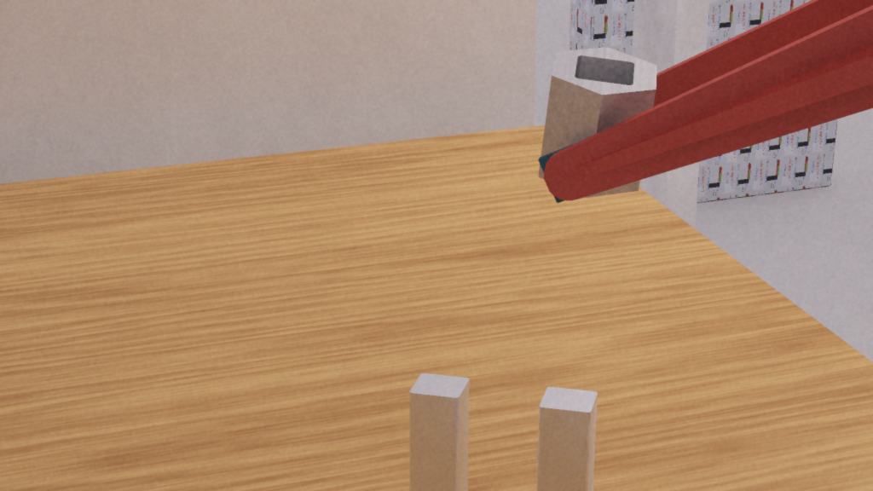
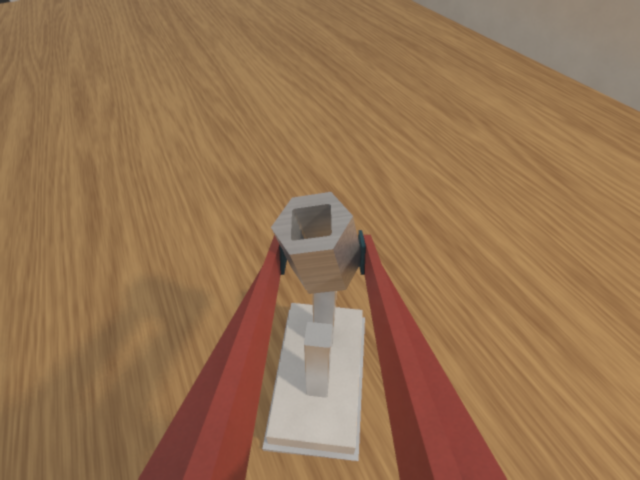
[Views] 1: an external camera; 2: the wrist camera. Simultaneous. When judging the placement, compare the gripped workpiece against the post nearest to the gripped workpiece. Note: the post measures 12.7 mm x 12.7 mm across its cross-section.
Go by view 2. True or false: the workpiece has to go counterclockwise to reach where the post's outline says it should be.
False.
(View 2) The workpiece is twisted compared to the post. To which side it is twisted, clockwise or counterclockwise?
Counterclockwise
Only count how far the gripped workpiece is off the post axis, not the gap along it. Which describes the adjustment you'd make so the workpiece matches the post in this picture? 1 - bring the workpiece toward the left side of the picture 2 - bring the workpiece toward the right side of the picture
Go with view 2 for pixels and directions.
1
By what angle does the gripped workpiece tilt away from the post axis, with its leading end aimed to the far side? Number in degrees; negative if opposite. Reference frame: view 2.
6.3
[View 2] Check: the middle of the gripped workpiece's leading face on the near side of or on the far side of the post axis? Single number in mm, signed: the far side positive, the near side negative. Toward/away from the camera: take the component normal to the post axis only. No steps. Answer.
-3
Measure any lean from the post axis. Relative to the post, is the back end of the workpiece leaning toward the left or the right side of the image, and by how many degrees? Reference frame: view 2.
Toward the left side, 12.2 degrees
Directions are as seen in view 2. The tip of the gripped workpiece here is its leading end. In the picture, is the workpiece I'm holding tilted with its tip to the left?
No
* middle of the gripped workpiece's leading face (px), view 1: [589, 171]
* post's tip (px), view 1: [568, 399]
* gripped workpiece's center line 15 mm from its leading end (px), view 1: [598, 114]
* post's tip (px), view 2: [318, 334]
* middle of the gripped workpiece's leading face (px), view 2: [326, 264]
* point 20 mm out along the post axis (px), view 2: [318, 312]
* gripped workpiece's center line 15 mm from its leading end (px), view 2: [318, 241]
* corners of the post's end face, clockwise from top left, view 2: [307, 321], [332, 324], [330, 347], [303, 345]
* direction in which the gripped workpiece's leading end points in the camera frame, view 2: [0.20, 0.57, 0.80]
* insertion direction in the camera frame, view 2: [-0.01, 0.66, 0.75]
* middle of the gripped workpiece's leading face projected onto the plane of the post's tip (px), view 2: [324, 339]
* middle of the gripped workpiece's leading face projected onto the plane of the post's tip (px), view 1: [579, 395]
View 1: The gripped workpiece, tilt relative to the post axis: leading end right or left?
left
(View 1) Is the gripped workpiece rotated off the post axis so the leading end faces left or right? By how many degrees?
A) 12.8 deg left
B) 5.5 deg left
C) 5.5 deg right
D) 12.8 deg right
B
